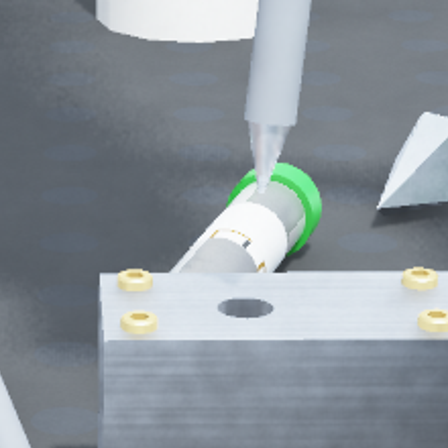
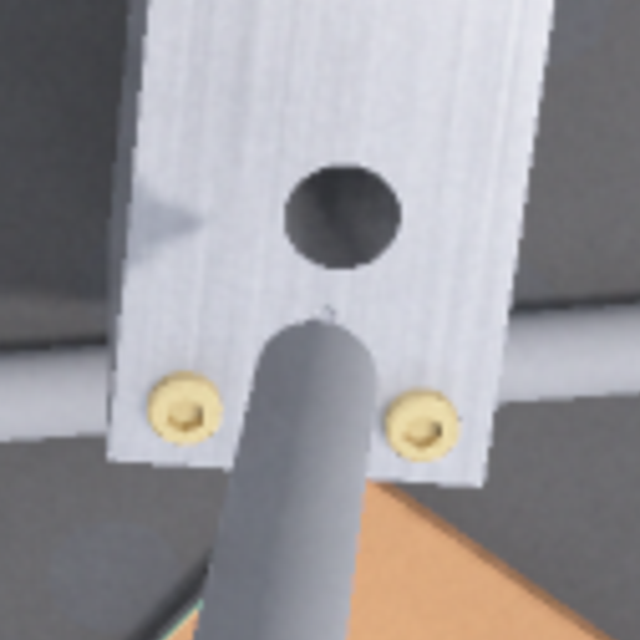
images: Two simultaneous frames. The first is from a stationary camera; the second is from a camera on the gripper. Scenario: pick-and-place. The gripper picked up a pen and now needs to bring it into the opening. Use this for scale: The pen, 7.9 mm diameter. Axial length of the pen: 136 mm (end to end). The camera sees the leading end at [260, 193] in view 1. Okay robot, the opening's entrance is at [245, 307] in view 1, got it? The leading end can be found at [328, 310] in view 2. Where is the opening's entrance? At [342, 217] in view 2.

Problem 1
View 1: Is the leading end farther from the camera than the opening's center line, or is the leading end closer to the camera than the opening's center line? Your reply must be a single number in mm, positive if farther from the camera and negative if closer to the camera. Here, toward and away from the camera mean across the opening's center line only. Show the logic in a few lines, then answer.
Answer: View 1: leading end at [260, 193], opening at [245, 307]
View 2: leading end at [328, 310], opening at [342, 217]
Let g be the gap along the axis, d the offset away from view 1's camera, and s the offset to the right in view 1
s ≈ 1.7 mm
In view 1 it looks 17.6 mm out along the axis: 0.93 g + 0.36 d = 17.6
In view 2 it looks -2.0 mm across the axis (right is positive): -0.94 d + 0.34 s = -2.0
Solving: g = 17.9 mm, d = 2.7 mm
So: 2.7

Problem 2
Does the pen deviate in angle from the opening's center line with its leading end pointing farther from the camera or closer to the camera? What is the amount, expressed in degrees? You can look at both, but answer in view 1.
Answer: 9 deg closer
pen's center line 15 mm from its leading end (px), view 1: [273, 95]
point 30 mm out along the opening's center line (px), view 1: [252, 121]
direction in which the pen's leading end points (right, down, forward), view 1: [-0.09, 0.96, 0.28]
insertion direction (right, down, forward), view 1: [0.02, 0.91, 0.42]
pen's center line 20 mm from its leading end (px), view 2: [305, 439]
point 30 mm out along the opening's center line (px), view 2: [379, 435]
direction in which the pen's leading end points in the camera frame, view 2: [0.15, -0.22, 0.96]
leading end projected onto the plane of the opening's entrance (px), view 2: [310, 191]
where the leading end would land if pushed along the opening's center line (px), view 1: [256, 301]

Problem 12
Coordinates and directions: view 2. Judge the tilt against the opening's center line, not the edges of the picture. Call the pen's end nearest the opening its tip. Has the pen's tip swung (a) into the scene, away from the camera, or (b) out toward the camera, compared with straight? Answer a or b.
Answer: a

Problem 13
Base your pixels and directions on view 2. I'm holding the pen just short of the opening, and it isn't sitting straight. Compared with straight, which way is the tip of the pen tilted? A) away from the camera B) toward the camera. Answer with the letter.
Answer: A

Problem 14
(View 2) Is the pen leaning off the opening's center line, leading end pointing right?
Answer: yes

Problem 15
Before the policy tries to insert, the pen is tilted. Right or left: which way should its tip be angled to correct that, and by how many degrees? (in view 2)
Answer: Left, 7 degrees
